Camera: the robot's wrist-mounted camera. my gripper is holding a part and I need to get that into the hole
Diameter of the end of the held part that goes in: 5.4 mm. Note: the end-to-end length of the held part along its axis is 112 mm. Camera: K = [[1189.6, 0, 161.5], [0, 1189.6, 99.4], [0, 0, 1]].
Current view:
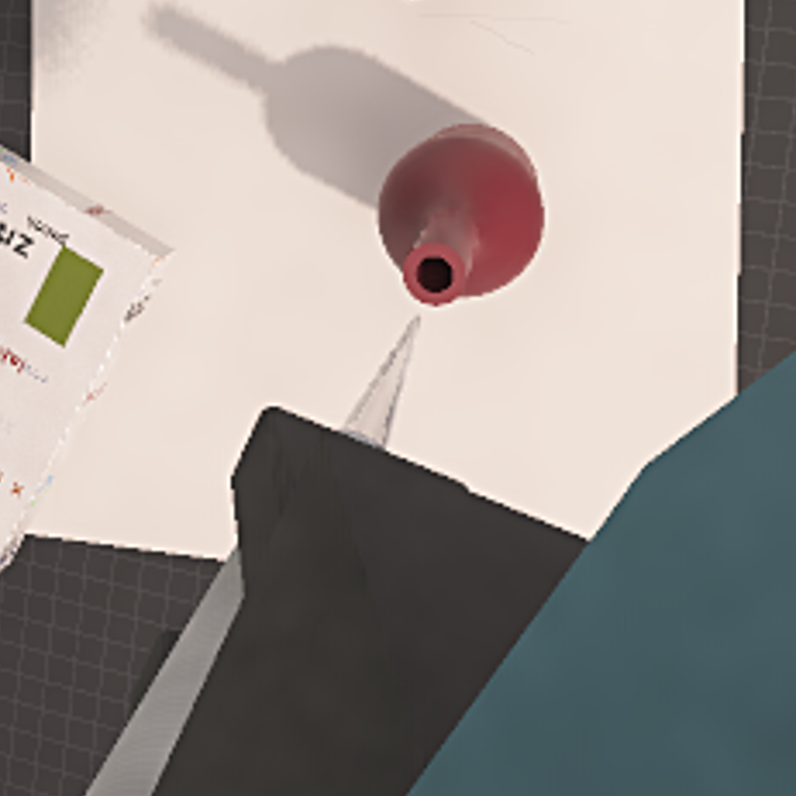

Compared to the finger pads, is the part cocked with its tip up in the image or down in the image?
up

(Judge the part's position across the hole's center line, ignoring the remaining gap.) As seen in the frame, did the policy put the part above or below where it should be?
Above

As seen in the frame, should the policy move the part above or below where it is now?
Below

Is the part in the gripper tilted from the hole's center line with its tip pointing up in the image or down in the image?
up

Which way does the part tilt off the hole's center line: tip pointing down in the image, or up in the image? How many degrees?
up, 3.6 degrees

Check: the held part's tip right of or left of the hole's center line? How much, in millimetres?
right, 0.7 mm

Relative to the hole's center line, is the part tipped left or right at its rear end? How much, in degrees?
left, 1.9 degrees

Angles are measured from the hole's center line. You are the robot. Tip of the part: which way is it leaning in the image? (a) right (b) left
a

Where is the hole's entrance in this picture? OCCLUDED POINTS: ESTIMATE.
(434, 274)

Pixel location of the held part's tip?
(417, 319)

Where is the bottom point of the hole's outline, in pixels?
(434, 292)

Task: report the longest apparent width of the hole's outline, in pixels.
38 px

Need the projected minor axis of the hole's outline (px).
36 px

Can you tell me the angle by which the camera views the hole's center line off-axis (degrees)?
9.6 degrees

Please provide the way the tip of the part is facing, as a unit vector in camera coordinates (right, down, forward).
[0.32, -0.08, 0.95]

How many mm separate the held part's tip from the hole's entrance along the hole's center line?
Hard to tell from nearly end-on: roughly 26 to 47 mm. A look from the side would settle it.

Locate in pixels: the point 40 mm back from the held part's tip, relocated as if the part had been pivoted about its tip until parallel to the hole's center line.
(382, 405)

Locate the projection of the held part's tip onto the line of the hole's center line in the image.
(411, 329)

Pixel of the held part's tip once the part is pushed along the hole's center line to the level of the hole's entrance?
(439, 266)
